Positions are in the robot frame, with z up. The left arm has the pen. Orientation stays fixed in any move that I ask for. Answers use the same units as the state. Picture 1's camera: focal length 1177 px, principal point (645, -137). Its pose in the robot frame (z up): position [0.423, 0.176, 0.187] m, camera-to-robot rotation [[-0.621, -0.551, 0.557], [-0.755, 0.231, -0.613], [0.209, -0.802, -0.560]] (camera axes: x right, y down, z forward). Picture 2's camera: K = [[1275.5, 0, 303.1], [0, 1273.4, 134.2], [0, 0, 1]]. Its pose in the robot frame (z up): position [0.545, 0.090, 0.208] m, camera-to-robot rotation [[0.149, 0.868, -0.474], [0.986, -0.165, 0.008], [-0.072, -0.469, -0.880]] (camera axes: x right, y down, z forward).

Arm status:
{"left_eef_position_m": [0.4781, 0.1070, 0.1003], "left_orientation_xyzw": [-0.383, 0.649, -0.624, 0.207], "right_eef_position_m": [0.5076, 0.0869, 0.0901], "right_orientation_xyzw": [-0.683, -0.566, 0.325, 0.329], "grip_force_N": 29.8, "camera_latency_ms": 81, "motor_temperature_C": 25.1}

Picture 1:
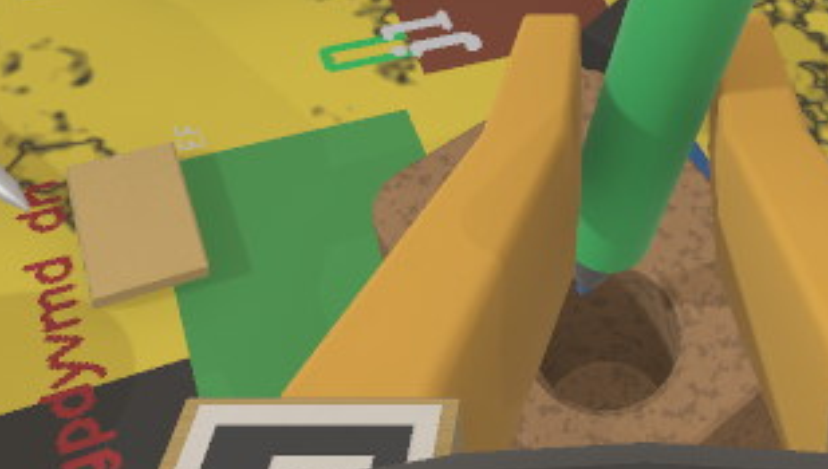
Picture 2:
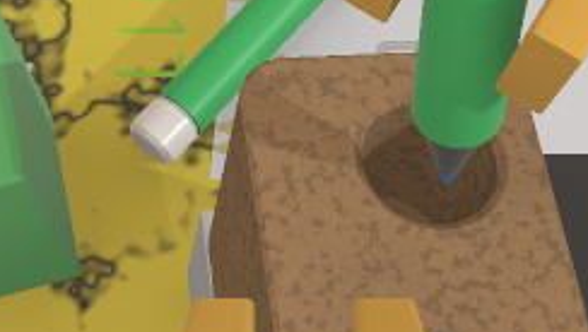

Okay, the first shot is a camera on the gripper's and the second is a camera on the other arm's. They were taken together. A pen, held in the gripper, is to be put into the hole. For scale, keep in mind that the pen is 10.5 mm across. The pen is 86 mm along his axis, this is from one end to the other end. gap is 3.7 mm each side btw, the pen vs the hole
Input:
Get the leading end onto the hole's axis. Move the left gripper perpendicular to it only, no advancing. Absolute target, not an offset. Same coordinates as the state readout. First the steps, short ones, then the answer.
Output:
Now at [0.4781, 0.1070, 0.1003]
Move by [-0.0046, -0.0002, 0.0000]
x: 0.4781 - 0.0046 = 0.4735
y: 0.1070 - 0.0002 = 0.1068
z: 0.1003 + 0.0000 = 0.1003
=> [0.4735, 0.1068, 0.1003]
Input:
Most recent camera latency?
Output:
81 ms
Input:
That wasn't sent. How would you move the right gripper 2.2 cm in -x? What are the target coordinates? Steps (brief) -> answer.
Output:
Now at [0.5076, 0.0869, 0.0901]
Move by [-0.0220, 0.0000, 0.0000]
x: 0.5076 - 0.0220 = 0.4856
y: 0.0869 + 0.0000 = 0.0869
z: 0.0901 + 0.0000 = 0.0901
=> [0.4856, 0.0869, 0.0901]
